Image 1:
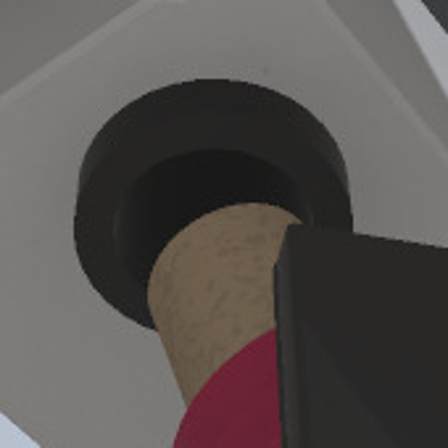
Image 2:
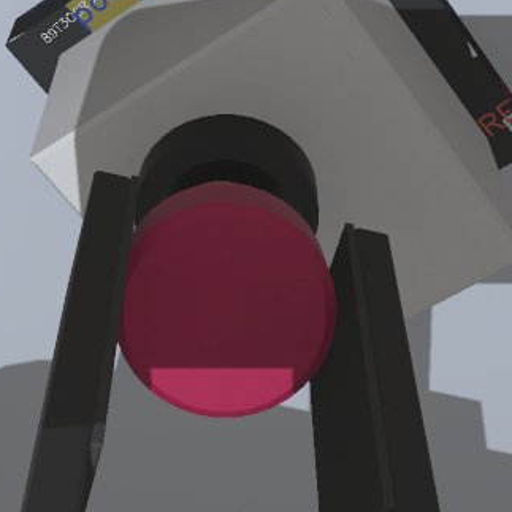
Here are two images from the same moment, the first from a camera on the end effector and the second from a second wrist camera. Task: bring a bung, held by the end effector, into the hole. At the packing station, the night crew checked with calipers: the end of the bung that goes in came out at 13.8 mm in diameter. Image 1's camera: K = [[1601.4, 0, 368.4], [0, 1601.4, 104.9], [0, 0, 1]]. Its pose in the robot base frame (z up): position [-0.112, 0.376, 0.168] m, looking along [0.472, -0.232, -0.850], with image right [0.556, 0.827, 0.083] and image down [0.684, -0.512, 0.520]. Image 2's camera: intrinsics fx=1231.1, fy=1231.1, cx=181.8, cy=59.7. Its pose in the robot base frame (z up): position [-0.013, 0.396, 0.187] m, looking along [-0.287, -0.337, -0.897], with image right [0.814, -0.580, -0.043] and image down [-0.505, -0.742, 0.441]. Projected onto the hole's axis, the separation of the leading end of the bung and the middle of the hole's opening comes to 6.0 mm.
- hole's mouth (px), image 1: (214, 232)
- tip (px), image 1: (232, 277)
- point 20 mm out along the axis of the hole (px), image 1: (214, 422)
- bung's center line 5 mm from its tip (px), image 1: (257, 320)
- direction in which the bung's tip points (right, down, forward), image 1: [-0.40, -0.50, 0.76]
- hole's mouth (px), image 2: (226, 216)
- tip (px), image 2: (220, 238)
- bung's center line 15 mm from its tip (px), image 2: (223, 282)
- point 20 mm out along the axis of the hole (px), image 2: (223, 333)
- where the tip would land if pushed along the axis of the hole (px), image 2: (221, 207)
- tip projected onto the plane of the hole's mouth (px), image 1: (231, 226)
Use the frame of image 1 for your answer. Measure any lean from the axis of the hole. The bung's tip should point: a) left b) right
b
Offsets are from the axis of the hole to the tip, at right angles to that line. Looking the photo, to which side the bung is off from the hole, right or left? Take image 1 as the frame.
Right
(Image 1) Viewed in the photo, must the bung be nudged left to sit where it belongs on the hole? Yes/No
Yes
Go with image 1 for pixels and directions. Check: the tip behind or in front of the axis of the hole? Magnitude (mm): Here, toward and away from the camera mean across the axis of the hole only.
0.5 mm in front
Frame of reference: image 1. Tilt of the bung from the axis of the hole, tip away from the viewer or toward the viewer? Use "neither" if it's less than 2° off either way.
neither
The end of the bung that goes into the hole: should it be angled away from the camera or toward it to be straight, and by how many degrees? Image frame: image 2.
Toward the camera, 19.0°
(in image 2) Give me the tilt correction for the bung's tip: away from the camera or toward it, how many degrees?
Toward the camera, 19.0°
